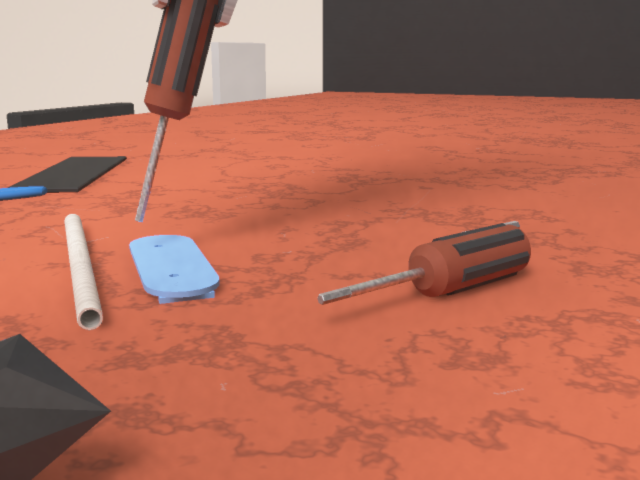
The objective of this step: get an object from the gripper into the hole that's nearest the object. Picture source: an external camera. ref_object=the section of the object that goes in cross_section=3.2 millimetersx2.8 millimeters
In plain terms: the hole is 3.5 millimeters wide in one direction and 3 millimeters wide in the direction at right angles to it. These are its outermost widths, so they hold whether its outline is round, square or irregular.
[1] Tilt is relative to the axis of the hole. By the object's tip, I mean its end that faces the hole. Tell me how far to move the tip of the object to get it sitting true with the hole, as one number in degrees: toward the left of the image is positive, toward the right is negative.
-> -16.9°
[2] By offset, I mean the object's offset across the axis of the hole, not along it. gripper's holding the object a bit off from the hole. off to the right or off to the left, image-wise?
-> to the left
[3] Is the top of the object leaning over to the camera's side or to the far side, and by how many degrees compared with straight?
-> To the far side, 2.9 degrees.
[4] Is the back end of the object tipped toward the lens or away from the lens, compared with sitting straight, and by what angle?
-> Away from the lens, 2.9°
